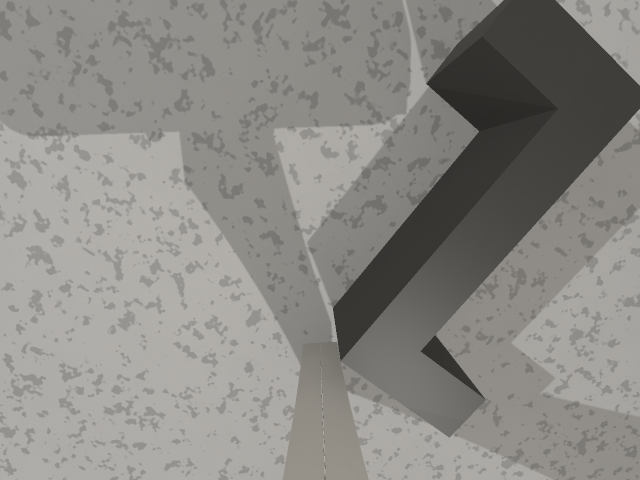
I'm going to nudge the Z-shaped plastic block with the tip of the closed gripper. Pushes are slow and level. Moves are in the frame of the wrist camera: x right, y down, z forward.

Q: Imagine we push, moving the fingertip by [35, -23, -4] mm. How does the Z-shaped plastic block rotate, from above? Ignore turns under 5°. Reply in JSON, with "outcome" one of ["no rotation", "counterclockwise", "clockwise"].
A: {"outcome": "counterclockwise"}

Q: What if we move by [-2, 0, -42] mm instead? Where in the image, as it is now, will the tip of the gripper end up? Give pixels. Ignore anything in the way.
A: [314, 430]

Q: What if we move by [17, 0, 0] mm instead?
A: [366, 361]

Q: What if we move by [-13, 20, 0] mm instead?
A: [285, 417]

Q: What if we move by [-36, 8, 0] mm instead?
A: [223, 382]
